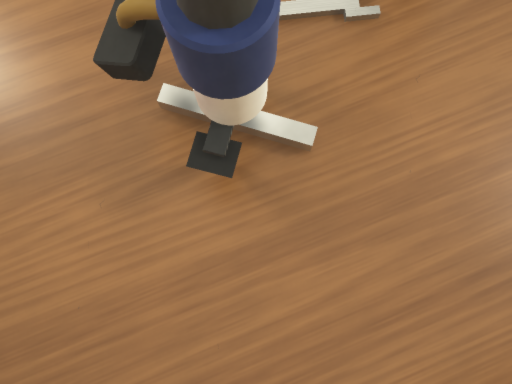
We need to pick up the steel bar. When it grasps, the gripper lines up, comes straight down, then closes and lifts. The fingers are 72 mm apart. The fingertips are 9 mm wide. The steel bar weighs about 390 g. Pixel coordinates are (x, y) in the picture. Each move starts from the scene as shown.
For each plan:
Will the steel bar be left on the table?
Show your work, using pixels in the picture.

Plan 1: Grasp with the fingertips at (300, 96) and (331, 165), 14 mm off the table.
Way in: clear.
The fingers overlap it by 4 mm from their tips.
They meet a corner or a slope.
That's too steep for friction to hold.
Answer: Yes

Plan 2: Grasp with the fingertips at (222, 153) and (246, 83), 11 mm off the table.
Way in: clear.
The fingers overlap it by 7 mm from their tips.
Width at the pads: 18 mm
Once gripped, the pads press on it head-on.
Weight: about 390 g
Center of mass: (237, 117), 2 mm horizontally from the middle of where it's gripped
The pads can hold that.
Answer: No

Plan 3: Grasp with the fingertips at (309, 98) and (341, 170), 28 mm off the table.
Way in: clear.
Between the pads: nothing. They close 10 mm short of it.
Answer: Yes

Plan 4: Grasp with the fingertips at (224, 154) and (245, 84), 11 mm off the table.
Way in: clear.
The fingers overlap it by 7 mm from their tips.
Width at the pads: 18 mm
Once gripped, the pads press on it head-on.
Weight: about 390 g
Center of mass: (237, 117), 1 mm horizontally from the middle of where it's gripped
The pads can hold that.
Answer: No

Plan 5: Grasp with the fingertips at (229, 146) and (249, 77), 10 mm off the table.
Way in: clear.
The fingers overlap it by 8 mm from their tips.
Width at the pads: 18 mm
Once gripped, the pads press on it head-on.
Weight: about 390 g
Center of mass: (237, 117), 1 mm horizontally from the middle of where it's gripped
The pads can hold that.
Answer: No

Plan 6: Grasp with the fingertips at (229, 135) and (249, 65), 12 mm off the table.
Way in: clear.
The fingers overlap it by 6 mm from their tips.
Width at the pads: 18 mm
Once gripped, the pads press on it head-on.
Weight: about 390 g
Center of mass: (237, 117), 2 mm horizontally from the middle of where it's gripped
The pads can hold that.
Answer: No

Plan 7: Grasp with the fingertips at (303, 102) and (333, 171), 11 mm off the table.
Way in: clear.
The fingers overlap it by 7 mm from their tips.
They only catch its edge, so the first finger pushes it aside.
Answer: Yes

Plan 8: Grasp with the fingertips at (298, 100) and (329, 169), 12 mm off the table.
Way in: clear.
The fingers overlap it by 6 mm from their tips.
They meet a corner or a slope.
That's too steep for friction to hold.
Answer: Yes
